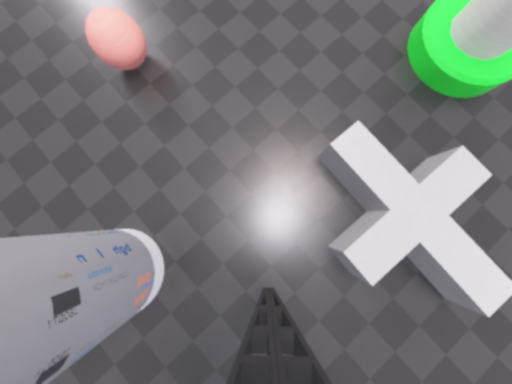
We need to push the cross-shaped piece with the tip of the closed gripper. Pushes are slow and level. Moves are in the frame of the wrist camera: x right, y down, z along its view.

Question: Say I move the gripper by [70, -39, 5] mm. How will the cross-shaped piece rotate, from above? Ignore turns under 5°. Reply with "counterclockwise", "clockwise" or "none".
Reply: none

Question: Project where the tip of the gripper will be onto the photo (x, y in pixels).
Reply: [359, 240]

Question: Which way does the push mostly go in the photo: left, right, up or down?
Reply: right

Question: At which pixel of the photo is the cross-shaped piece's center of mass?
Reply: [403, 213]

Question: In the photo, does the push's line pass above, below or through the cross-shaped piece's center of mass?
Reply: Through it

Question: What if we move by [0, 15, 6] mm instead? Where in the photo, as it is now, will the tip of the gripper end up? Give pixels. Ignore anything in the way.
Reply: [267, 309]

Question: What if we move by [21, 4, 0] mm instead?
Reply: [296, 300]
